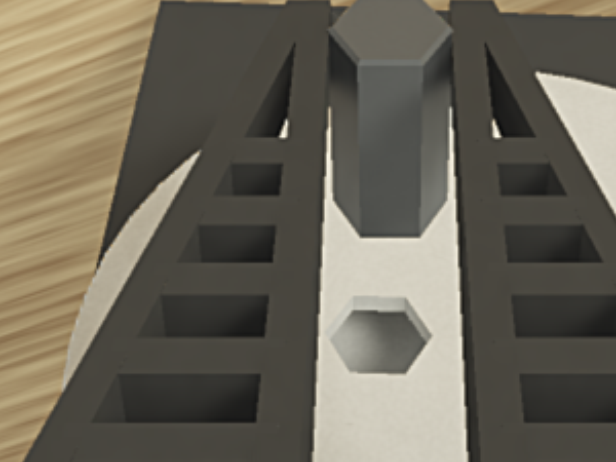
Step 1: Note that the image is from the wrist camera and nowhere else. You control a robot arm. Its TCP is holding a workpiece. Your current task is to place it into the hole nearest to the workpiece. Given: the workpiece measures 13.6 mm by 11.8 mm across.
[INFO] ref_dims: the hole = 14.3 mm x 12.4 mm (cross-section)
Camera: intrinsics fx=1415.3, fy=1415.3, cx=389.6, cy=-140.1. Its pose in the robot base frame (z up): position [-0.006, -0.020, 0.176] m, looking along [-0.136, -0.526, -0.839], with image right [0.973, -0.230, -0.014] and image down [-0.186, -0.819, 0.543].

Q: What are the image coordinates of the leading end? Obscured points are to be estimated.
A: [390, 203]

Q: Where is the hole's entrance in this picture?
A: [378, 333]

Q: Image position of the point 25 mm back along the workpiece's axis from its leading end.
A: [390, 39]

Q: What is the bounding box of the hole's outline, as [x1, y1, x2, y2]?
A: [327, 295, 429, 374]

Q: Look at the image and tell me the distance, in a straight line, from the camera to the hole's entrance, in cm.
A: 19.6 cm

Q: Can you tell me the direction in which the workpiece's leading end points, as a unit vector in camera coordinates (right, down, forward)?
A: [0.00, 0.84, 0.54]

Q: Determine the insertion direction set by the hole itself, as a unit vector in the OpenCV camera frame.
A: [-0.04, 0.84, 0.54]

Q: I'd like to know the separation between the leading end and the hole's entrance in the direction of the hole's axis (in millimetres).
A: 28 mm

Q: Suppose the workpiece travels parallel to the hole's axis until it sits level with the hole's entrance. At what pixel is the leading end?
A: [382, 359]

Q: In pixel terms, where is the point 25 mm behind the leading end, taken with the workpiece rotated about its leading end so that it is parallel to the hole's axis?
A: [398, 40]

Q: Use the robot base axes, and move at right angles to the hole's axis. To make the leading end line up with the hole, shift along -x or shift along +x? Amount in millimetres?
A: -x, 1 mm

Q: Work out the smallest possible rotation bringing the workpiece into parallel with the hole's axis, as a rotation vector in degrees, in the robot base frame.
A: [0, 0, -2]

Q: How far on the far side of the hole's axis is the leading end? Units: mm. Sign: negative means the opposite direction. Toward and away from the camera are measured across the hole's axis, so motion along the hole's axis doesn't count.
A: -4

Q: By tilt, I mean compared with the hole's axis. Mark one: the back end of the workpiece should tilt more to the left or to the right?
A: right

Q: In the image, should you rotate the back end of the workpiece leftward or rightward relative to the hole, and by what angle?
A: Rightward, 2°

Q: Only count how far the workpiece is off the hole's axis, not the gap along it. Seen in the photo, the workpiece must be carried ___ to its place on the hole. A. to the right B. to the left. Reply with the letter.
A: B

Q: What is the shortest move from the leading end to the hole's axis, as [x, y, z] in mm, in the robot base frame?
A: [-0.5, 0.1, -3.9]

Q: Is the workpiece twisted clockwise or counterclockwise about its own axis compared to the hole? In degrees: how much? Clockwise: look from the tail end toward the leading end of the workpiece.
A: Counterclockwise, 1°
